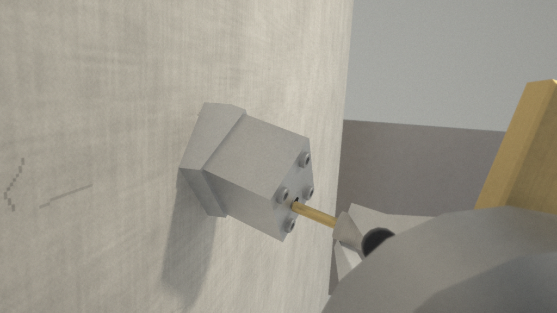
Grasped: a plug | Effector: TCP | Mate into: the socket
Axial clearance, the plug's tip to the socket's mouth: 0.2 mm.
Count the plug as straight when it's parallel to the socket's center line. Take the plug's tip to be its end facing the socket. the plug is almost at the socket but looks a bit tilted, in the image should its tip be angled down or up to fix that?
its tip should be angled up.
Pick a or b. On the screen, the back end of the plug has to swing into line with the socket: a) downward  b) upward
a
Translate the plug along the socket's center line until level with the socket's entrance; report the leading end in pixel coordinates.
(292, 205)
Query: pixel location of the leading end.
(292, 205)
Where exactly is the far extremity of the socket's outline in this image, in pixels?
(297, 203)
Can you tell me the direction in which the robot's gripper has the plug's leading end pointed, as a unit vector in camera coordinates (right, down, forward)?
[-0.87, -0.33, 0.36]
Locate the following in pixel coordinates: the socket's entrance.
(295, 202)
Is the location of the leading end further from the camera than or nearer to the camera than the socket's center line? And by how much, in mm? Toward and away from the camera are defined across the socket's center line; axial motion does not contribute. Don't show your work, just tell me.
Nearer, 2.2 mm
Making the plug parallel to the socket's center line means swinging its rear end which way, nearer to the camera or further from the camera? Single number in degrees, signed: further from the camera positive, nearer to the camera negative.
0
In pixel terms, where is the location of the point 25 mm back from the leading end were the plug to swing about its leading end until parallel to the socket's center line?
(355, 234)
